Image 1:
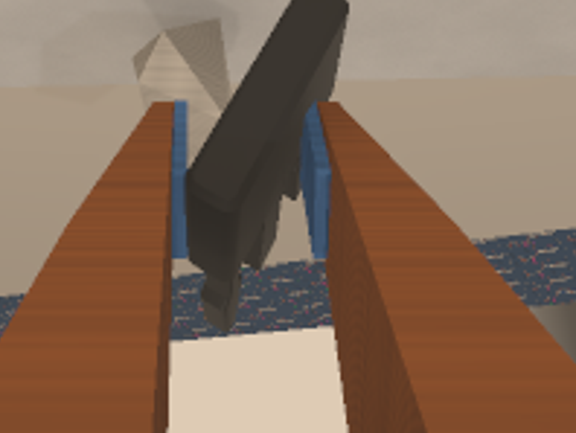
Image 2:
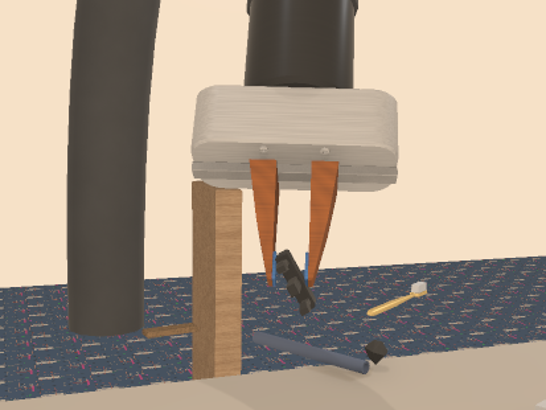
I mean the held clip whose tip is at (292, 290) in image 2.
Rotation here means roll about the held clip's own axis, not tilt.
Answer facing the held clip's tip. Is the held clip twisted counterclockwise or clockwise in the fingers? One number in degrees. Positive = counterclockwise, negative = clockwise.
30.1

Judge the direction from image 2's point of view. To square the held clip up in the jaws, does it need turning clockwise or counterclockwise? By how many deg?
30.1° clockwise

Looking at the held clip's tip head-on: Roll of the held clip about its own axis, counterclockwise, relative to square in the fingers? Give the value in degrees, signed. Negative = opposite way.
30.1
